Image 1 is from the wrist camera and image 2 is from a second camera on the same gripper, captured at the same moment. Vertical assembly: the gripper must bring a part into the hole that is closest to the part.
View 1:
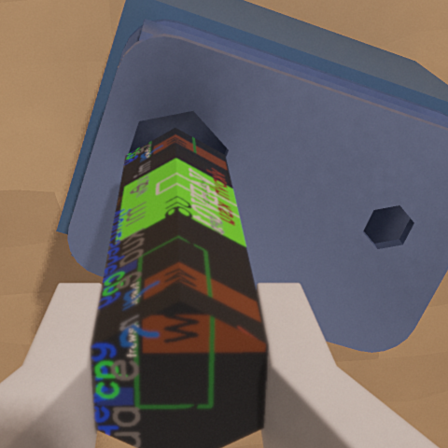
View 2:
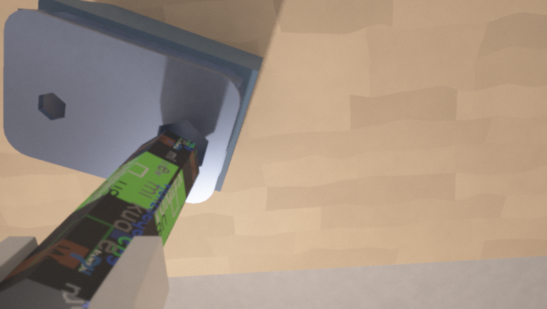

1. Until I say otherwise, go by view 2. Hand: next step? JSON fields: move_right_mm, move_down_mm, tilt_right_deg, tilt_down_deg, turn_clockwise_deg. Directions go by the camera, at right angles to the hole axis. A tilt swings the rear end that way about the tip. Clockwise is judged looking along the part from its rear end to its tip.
{"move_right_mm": -0.1, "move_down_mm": 0.0, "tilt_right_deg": 0, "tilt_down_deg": -2, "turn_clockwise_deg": 19}
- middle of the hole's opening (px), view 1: x=175, y=160
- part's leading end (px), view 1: x=175, y=182
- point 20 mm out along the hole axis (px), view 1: x=175, y=185
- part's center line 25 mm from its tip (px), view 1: x=176, y=217
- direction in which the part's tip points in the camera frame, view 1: [-0.01, -0.38, 0.92]
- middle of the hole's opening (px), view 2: x=181, y=146
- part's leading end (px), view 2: x=171, y=158
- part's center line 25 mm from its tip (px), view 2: x=154, y=183
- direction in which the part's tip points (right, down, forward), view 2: [0.01, -0.42, 0.91]
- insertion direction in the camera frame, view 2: [0.01, -0.38, 0.92]
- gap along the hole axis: 18 mm
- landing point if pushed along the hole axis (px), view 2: x=181, y=146
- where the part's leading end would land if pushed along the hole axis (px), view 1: x=175, y=160
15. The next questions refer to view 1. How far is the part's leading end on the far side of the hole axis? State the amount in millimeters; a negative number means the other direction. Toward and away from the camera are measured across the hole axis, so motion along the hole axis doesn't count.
0
